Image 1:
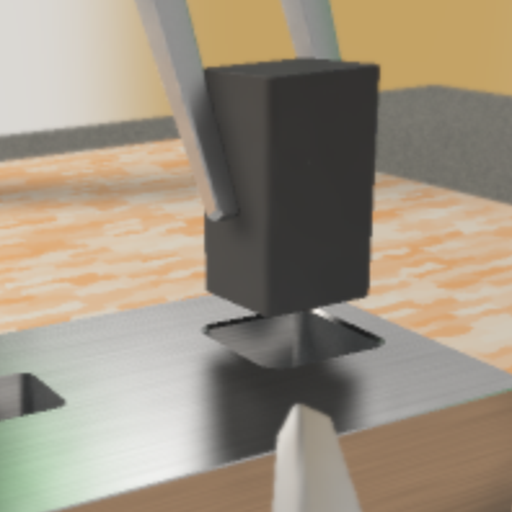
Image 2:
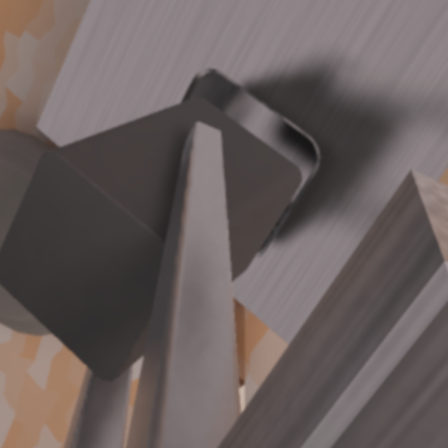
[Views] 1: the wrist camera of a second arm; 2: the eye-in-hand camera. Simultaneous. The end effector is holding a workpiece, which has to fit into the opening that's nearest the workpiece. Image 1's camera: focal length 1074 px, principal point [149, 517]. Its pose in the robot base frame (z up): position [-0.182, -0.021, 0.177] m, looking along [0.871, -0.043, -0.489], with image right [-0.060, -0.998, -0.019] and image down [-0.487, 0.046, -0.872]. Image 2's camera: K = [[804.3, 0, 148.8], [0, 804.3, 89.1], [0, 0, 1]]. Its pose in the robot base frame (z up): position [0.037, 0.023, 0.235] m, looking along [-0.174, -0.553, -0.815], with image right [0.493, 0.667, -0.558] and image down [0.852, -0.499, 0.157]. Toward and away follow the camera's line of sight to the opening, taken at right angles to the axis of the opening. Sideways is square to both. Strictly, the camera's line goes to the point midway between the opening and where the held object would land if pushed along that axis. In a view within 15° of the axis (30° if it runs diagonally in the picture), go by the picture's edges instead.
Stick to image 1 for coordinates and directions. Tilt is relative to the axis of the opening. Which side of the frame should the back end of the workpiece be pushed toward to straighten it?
Right

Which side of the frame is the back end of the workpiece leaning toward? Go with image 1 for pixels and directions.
Left

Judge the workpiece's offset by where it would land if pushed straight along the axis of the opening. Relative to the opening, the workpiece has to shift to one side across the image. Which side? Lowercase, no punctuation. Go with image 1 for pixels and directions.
right

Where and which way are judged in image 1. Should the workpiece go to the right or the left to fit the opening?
It should go to the right.

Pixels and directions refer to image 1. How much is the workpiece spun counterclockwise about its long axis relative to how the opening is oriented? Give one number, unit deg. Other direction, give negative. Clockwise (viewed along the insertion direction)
0

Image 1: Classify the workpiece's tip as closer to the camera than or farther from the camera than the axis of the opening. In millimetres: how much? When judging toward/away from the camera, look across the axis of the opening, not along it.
farther, 2.4 mm

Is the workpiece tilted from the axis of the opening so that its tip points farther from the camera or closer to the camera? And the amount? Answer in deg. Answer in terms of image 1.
closer, 1°

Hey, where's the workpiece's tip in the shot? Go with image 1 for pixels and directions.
[285, 292]

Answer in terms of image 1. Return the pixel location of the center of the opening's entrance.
[291, 335]

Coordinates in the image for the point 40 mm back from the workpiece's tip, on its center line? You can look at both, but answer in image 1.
[288, 86]

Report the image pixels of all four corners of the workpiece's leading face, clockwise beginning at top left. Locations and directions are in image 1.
[201, 289], [300, 270], [374, 296], [268, 319]

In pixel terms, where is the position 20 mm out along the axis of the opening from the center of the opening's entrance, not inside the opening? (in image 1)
[295, 239]

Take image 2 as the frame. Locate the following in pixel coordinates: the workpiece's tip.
[218, 185]

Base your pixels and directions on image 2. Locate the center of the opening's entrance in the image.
[228, 164]

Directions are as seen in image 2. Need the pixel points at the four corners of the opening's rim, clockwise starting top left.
[204, 64], [323, 151], [252, 264], [146, 176]

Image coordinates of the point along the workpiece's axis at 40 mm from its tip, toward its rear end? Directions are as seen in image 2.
[92, 259]

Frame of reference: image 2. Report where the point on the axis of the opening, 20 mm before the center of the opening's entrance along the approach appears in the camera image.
[174, 191]

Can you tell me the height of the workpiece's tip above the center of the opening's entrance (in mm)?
8.3 mm

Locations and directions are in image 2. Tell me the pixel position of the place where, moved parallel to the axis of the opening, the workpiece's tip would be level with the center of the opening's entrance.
[239, 174]

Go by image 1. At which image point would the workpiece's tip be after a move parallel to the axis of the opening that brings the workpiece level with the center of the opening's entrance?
[284, 331]

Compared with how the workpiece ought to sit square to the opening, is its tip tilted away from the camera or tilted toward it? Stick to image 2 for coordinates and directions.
Away from the camera

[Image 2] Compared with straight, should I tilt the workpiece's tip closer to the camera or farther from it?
Closer to the camera.

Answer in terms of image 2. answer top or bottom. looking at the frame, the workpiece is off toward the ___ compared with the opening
bottom

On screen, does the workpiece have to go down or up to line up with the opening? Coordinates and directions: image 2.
Up
